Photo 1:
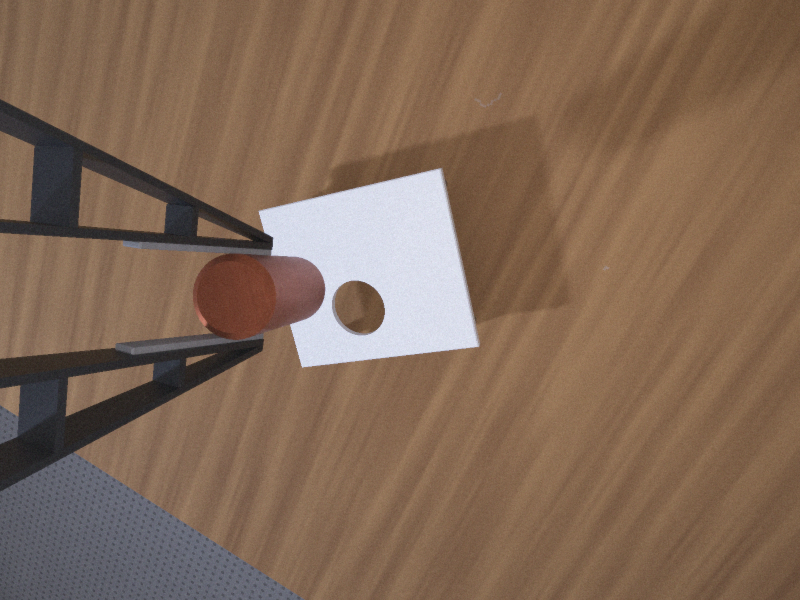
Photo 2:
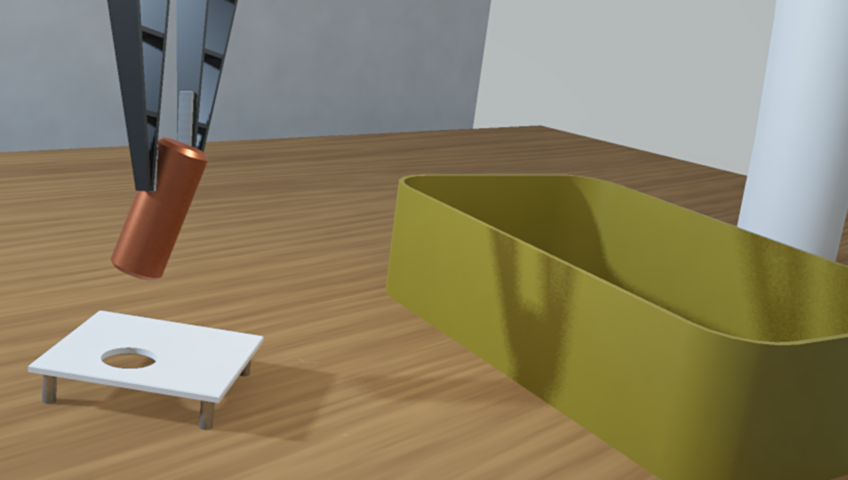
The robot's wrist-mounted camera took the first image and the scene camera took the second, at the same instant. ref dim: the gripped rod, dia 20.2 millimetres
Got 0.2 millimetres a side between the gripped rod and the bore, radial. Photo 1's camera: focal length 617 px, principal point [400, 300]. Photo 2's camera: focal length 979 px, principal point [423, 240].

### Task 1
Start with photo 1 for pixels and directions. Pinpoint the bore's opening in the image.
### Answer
[358, 308]
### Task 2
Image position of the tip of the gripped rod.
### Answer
[295, 289]
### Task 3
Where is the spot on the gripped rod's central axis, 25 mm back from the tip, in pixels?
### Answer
[269, 292]
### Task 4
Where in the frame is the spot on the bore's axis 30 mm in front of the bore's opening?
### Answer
[320, 335]
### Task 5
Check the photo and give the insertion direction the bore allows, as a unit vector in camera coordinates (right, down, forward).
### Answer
[0.33, -0.27, 0.91]
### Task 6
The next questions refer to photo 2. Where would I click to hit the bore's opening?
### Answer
[129, 357]
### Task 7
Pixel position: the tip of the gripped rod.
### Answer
[134, 271]
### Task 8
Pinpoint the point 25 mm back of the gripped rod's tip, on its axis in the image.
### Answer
[158, 211]
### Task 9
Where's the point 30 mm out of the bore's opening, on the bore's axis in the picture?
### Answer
[133, 281]
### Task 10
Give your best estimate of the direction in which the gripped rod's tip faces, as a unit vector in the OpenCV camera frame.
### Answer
[-0.39, 0.92, 0.10]
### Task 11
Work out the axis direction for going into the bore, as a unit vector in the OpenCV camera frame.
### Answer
[-0.13, 0.96, 0.27]
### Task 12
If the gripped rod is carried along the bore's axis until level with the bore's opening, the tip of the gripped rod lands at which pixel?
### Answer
[131, 340]
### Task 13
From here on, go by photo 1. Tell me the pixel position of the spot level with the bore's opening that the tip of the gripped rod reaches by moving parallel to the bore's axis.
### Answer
[333, 268]
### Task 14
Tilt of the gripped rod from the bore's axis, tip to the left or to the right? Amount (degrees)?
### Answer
left, 12°
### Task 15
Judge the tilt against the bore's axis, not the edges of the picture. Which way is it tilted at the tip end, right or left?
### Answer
left
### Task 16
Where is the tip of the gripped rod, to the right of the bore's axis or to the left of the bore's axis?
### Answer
left
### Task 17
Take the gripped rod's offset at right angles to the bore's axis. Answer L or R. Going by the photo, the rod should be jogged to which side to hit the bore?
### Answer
R
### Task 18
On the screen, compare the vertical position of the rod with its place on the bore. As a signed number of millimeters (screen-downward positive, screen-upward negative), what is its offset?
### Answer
-13.7 mm
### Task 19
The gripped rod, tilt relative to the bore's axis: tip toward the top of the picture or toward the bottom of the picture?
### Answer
down
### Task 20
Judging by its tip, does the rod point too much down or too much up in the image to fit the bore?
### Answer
down
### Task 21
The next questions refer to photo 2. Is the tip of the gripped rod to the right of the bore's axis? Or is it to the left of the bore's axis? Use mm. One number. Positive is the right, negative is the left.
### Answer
0.3
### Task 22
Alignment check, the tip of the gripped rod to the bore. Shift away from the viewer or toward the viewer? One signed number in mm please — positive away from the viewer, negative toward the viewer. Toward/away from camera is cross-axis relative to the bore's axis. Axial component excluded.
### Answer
-16.5
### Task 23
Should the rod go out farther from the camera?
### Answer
No
